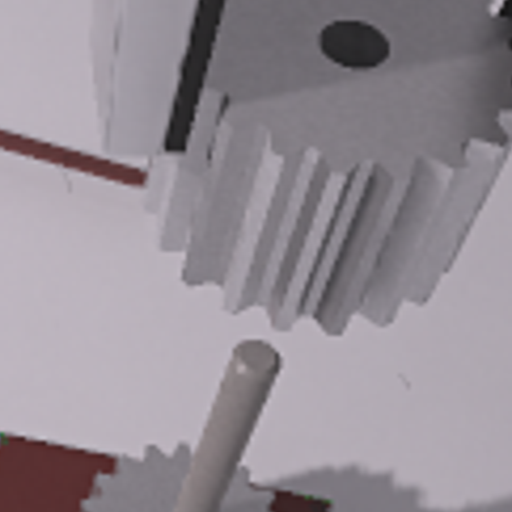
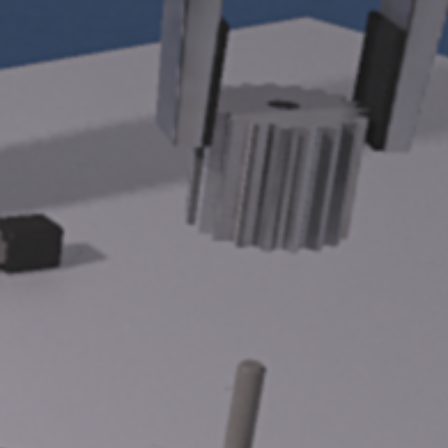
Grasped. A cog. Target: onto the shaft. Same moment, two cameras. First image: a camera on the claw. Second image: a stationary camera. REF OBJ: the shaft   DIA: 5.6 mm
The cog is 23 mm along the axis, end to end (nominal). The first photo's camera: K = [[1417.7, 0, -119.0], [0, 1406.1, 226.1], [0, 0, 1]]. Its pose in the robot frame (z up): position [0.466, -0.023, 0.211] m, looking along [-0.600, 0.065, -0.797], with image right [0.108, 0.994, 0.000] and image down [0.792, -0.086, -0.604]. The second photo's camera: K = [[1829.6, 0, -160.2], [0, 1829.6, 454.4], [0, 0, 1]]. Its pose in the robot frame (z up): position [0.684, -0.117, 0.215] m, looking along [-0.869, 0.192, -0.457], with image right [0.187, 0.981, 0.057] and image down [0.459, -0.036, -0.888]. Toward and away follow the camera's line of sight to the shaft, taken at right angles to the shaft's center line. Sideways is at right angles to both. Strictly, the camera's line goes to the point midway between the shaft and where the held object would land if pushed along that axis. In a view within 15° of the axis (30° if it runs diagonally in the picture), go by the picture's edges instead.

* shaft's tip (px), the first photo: (257, 356)
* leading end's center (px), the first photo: (297, 207)
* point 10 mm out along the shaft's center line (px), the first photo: (277, 307)
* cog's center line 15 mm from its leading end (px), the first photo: (333, 104)
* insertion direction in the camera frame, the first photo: [0.00, 0.60, 0.80]
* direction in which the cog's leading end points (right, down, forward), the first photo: [0.02, 0.61, 0.79]
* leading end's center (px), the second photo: (266, 224)
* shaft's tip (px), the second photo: (252, 364)
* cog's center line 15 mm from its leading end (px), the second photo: (277, 145)
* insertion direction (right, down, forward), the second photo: [-0.06, 0.89, 0.46]
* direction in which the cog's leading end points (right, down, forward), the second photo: [-0.04, 0.89, 0.45]
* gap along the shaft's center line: 29 mm
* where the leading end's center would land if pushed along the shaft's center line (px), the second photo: (241, 365)
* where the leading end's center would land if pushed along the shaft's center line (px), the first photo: (238, 361)

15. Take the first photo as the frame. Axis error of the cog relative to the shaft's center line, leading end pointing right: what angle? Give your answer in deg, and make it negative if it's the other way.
+1

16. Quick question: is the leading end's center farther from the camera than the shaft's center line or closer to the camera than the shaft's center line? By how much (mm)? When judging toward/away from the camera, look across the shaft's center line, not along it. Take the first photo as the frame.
2 mm closer

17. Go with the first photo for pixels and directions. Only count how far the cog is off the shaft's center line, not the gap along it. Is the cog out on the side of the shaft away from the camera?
No

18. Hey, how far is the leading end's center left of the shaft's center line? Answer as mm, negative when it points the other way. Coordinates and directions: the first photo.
+2

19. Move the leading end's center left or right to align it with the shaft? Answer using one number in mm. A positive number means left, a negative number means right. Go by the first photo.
-2
